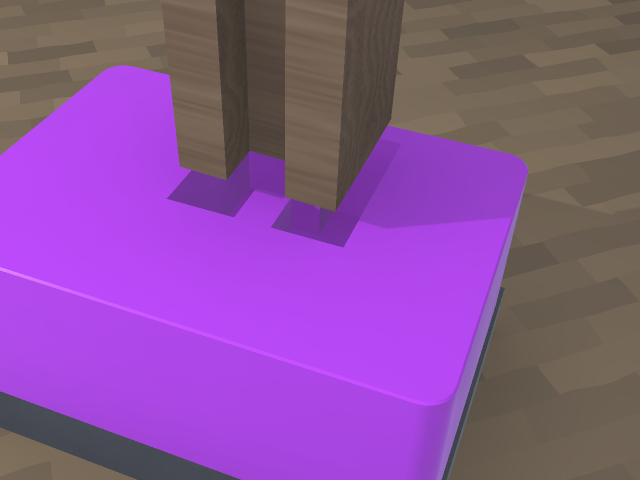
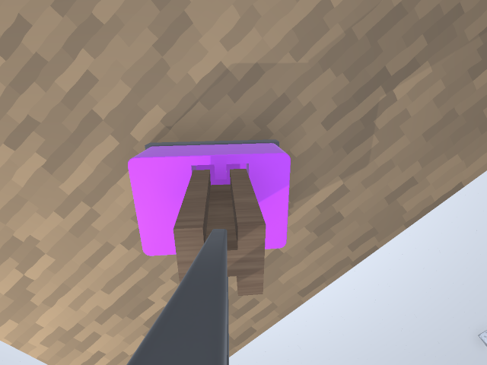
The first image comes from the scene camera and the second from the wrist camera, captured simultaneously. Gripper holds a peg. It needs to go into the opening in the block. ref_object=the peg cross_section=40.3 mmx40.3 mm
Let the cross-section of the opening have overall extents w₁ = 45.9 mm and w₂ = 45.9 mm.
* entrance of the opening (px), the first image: (289, 169)
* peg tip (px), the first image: (290, 141)
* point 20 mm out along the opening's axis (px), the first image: (290, 102)
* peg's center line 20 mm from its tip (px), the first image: (290, 72)
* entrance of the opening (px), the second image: (221, 191)
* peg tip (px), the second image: (220, 193)
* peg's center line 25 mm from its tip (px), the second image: (220, 207)
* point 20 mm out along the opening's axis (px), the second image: (221, 200)
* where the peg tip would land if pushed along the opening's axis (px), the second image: (220, 190)
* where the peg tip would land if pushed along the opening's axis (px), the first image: (289, 167)
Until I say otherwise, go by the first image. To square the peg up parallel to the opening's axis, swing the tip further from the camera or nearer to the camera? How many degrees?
nearer, 2°
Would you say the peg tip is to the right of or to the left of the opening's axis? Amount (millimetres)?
0.0 mm
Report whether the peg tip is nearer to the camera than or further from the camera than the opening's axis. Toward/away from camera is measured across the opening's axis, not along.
further
